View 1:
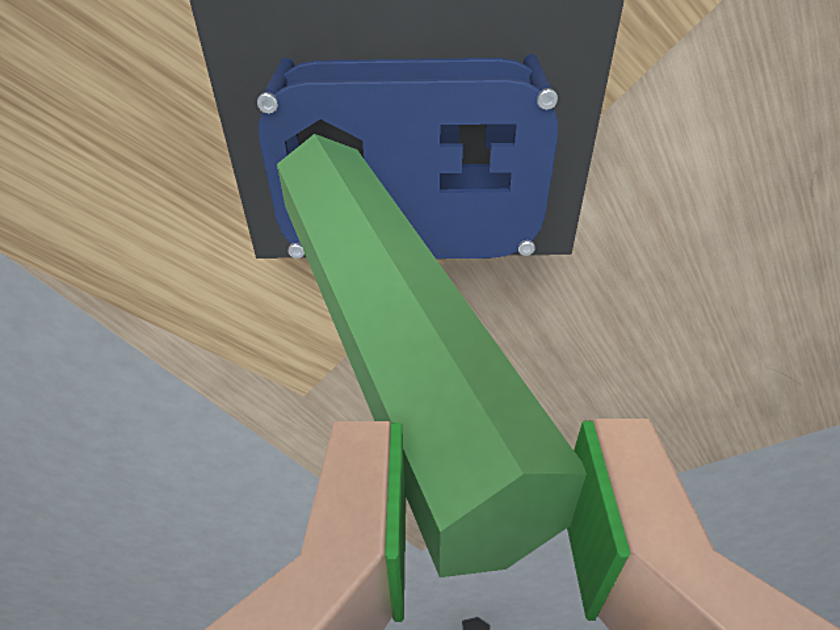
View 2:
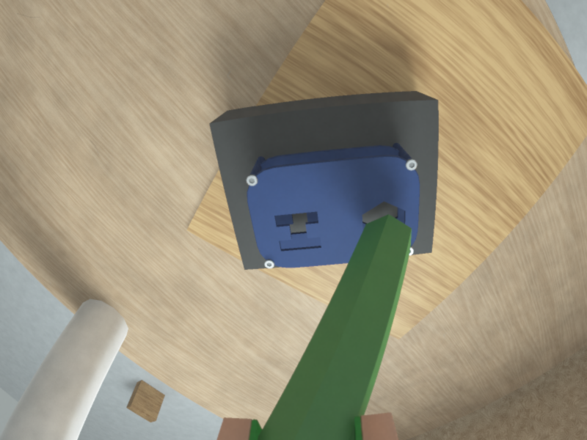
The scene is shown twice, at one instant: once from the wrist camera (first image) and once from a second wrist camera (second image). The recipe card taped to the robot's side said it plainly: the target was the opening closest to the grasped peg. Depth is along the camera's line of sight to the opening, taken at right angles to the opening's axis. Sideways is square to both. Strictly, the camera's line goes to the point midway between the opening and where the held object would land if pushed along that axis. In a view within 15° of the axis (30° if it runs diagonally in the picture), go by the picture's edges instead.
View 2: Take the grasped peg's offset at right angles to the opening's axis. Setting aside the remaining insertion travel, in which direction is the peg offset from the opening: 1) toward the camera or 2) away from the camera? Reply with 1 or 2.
2
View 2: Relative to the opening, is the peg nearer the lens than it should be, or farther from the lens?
Farther
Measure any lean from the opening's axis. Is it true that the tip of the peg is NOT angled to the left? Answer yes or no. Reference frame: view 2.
yes
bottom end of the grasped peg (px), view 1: (320, 178)
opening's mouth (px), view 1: (326, 161)
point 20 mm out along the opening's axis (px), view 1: (318, 192)
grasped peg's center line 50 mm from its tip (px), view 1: (368, 265)
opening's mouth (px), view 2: (384, 224)
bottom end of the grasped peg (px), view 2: (388, 237)
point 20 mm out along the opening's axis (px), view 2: (391, 242)
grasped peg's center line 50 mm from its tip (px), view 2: (366, 300)
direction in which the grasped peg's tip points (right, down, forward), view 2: [0.40, -0.50, 0.77]
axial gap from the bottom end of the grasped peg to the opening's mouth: 13 mm
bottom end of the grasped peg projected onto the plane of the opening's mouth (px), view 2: (384, 225)
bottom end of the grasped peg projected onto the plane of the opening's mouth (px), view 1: (326, 159)
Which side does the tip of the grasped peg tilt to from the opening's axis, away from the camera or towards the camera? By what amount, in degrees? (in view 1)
away, 8.9 degrees
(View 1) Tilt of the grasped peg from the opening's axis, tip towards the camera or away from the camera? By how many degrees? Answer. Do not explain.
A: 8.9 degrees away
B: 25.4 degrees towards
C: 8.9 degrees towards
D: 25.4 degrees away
A
